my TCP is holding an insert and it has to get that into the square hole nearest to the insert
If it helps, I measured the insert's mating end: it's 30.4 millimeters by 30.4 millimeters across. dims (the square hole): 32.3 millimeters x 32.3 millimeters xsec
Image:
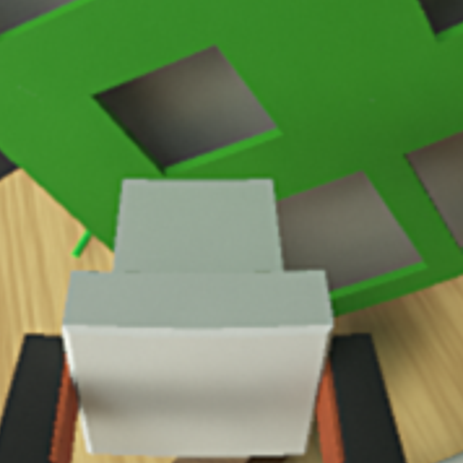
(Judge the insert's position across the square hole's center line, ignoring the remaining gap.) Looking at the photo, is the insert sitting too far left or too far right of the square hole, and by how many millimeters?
Too far right, 3.0 mm

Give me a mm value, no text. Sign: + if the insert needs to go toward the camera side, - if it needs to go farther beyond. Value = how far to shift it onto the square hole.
11.2

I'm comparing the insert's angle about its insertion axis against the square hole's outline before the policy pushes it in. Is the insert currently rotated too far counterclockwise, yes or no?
No.

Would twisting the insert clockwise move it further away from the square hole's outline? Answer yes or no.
Yes

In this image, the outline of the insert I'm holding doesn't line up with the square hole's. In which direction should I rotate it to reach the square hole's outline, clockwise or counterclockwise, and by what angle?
Counterclockwise, 30°.

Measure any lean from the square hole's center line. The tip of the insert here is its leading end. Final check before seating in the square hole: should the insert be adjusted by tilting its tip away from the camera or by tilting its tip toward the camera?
It should be adjusted by tilting its tip 10° toward the camera.
